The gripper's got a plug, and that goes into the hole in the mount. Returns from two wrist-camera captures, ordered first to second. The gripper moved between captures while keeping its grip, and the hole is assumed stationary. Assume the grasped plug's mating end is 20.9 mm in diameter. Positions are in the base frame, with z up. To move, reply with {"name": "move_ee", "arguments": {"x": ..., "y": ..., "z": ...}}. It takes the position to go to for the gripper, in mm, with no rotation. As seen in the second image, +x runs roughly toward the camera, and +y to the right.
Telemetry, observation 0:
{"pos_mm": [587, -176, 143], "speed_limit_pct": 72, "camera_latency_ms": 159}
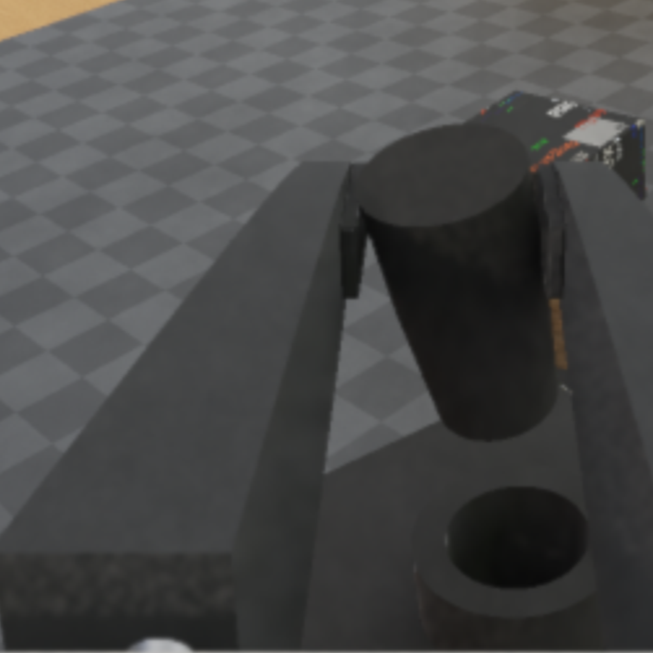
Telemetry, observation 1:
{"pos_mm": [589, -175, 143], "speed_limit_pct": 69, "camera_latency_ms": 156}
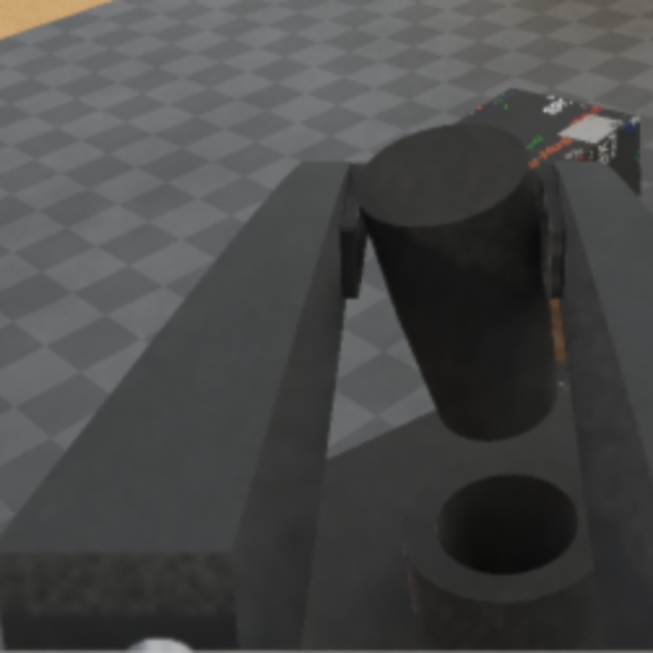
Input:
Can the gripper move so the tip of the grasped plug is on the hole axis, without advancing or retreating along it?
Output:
{"name": "move_ee", "arguments": {"x": 591, "y": -175, "z": 143}}
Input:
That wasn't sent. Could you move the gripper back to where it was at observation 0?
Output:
{"name": "move_ee", "arguments": {"x": 587, "y": -176, "z": 143}}
